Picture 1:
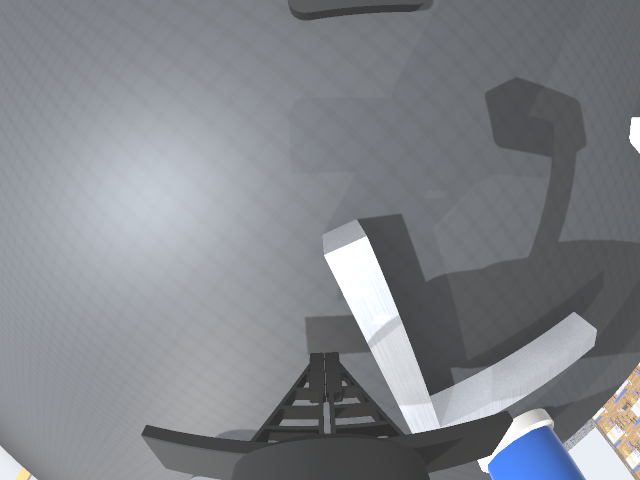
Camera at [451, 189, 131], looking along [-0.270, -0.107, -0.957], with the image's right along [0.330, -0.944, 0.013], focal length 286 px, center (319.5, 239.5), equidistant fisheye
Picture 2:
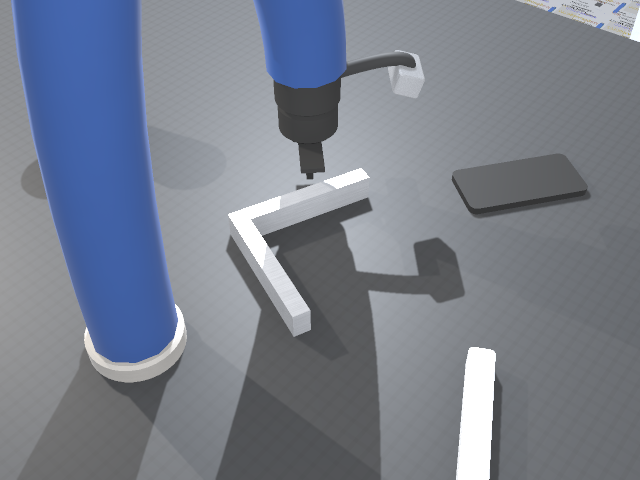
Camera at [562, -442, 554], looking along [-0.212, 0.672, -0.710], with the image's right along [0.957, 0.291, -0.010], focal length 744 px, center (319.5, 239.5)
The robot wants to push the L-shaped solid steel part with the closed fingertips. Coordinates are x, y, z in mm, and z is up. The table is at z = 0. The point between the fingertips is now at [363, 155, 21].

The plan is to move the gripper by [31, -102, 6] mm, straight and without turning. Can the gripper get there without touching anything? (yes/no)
no
